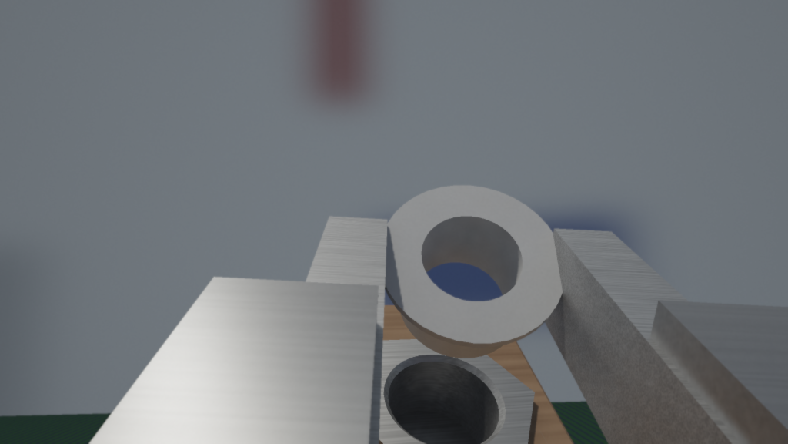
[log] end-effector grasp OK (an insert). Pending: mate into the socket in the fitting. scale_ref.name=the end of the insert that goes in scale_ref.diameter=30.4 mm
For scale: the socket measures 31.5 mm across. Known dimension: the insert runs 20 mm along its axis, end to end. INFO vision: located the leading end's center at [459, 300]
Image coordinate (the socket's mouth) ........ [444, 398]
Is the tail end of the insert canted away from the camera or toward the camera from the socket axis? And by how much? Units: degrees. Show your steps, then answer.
If it were straight, the insert would be seen about 54° from end-on
It's seen about 30° from end-on
Its tail end leans 54 - 30 = 24° toward the camera, so its leading end points away from the camera
=> Toward, 24 deg
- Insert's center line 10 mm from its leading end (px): [465, 279]
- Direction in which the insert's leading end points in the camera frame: [-0.05, 0.59, 0.80]
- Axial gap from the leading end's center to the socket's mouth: 34.3 mm
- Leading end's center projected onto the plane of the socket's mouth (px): [434, 397]
